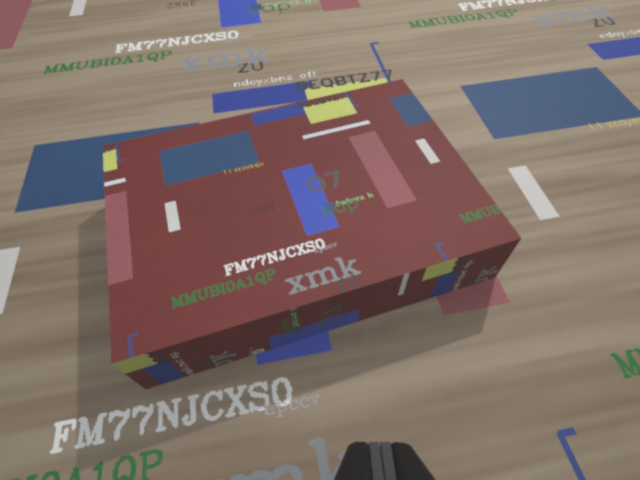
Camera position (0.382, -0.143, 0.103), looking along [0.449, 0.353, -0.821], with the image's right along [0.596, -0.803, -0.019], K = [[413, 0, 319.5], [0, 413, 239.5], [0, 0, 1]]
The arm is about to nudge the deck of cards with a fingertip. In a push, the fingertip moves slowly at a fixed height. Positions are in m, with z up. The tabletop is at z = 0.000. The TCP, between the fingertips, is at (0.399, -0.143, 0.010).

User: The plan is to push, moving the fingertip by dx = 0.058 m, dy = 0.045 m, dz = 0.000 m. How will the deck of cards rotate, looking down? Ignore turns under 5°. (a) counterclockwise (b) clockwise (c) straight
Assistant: a

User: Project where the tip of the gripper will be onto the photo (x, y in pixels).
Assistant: (353, 182)
